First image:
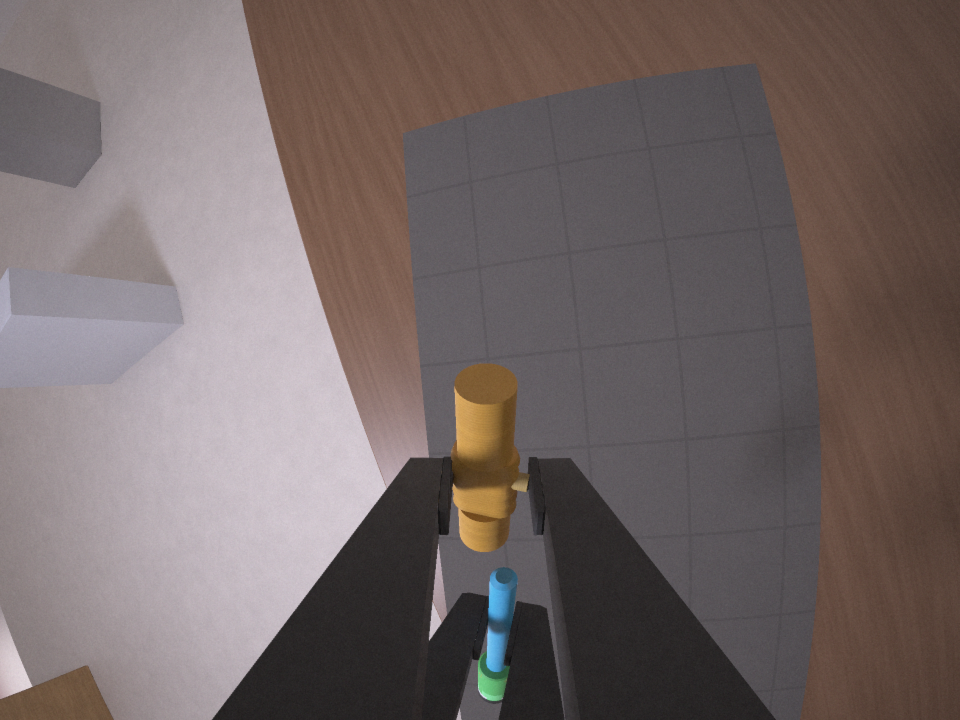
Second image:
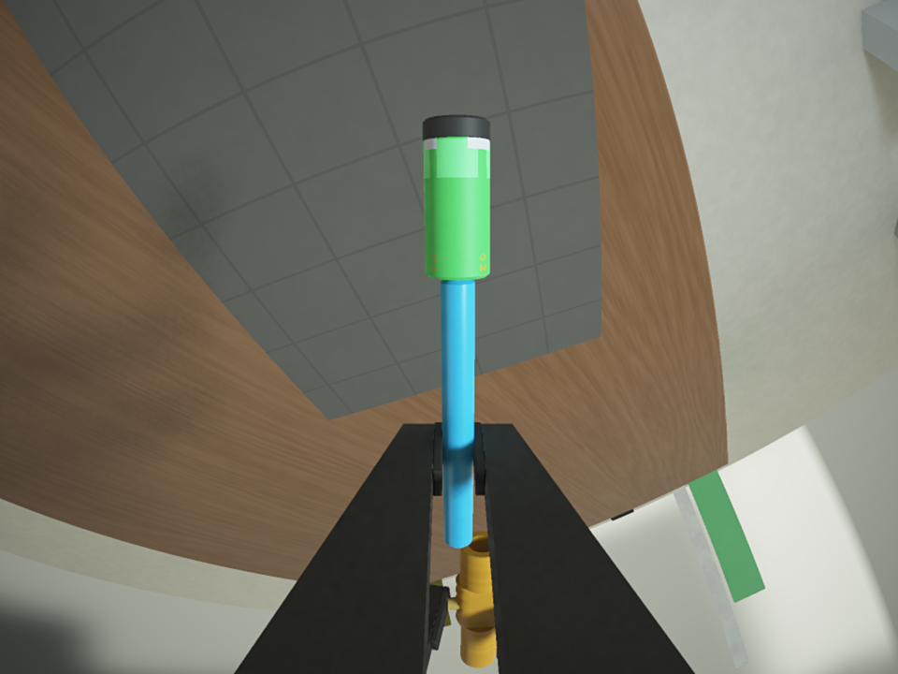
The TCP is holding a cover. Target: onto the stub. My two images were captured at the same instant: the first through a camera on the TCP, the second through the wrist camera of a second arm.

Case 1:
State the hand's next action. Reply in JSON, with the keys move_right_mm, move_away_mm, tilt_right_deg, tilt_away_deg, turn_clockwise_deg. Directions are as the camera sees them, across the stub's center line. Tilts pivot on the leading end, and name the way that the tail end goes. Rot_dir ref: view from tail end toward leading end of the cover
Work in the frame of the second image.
{"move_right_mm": -6.3, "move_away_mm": -8.1, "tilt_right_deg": 0, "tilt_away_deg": 1, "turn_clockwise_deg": 0}
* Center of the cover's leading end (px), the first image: (484, 531)
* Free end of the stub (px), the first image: (504, 576)
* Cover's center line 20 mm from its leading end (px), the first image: (484, 482)
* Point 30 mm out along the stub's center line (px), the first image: (509, 506)
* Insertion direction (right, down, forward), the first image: [0.00, 0.79, 0.61]
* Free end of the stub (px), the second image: (458, 542)
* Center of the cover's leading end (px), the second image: (482, 543)
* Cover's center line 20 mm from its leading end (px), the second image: (480, 595)
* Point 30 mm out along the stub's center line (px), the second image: (457, 621)
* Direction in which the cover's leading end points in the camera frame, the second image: [-0.01, -0.97, -0.26]
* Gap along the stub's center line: 6.9 mm
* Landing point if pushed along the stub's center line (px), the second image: (482, 524)
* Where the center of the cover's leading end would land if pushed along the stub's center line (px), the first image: (484, 546)

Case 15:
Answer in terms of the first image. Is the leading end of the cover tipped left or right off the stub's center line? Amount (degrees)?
0°

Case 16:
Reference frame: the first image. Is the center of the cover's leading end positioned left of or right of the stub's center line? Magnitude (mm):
5.4 mm left

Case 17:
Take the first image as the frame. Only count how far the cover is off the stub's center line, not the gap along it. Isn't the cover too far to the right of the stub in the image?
No
